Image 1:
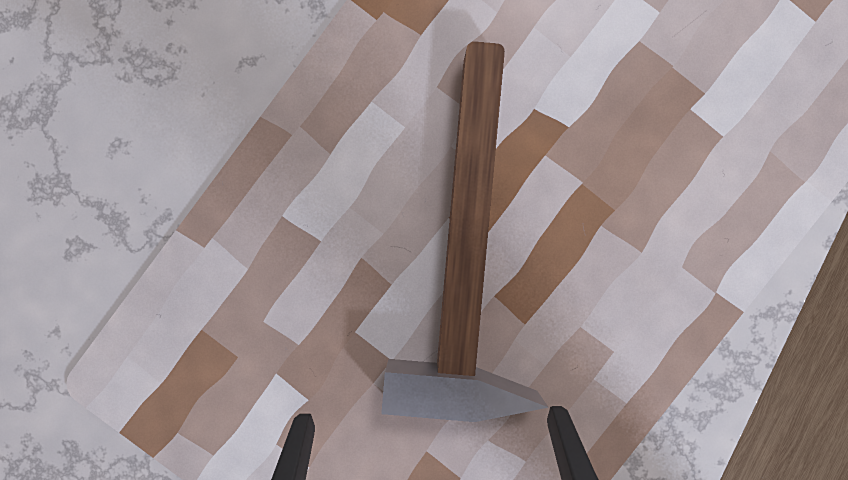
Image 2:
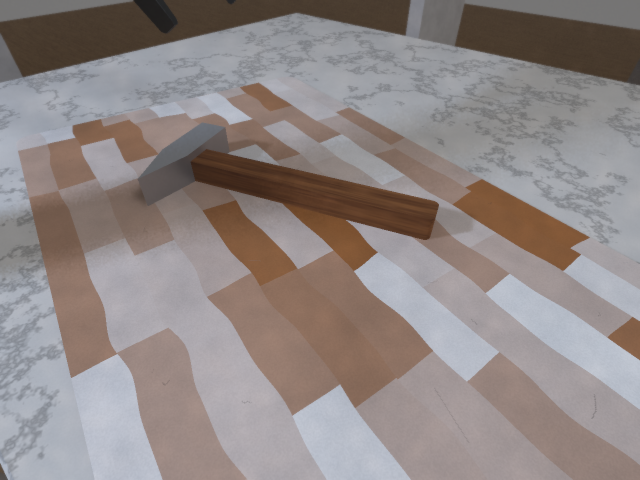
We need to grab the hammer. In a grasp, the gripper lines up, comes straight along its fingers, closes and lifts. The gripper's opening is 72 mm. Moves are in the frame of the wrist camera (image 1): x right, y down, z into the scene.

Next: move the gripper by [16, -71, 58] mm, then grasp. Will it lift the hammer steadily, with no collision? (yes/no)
no

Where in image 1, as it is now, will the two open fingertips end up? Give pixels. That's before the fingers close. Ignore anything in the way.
[383, 205] and [545, 200]

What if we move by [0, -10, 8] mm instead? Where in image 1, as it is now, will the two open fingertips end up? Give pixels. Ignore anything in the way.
[320, 377] and [540, 371]

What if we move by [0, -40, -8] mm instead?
[305, 291] and [556, 283]

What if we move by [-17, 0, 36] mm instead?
[293, 379] and [477, 374]

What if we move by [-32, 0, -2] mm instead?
[207, 422] and [445, 415]

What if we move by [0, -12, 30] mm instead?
[334, 353] and [524, 348]

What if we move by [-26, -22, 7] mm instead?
[237, 343] and [460, 337]
